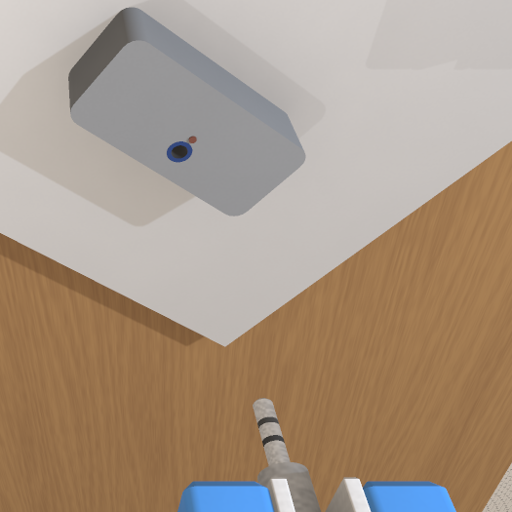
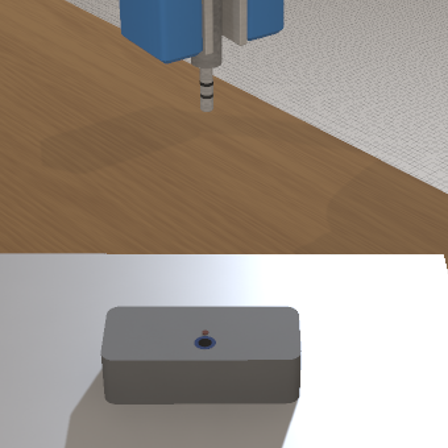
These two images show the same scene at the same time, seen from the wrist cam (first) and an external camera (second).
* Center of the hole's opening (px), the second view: [204, 342]
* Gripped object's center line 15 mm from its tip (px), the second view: [206, 58]
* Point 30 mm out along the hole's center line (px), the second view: [203, 261]
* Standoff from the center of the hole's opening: 7.70 cm
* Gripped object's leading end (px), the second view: [206, 110]

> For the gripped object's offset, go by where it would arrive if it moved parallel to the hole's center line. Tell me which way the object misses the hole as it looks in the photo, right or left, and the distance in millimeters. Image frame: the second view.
Right, 1.9 millimeters

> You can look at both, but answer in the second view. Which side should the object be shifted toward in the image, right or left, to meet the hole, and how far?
Left, 1.9 mm
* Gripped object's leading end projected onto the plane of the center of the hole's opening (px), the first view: [193, 146]
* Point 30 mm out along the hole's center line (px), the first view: [198, 230]
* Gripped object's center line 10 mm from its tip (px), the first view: [276, 453]
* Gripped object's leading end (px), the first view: [261, 402]

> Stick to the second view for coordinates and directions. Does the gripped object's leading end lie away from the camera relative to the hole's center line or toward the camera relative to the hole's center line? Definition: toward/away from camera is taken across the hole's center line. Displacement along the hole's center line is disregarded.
Away

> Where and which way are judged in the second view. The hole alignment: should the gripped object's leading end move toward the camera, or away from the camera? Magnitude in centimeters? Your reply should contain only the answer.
Toward, 0.32 cm
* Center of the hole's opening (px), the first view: [179, 151]

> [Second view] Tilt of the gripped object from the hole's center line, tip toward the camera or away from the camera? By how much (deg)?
0 deg
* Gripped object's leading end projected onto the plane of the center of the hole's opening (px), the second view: [211, 336]
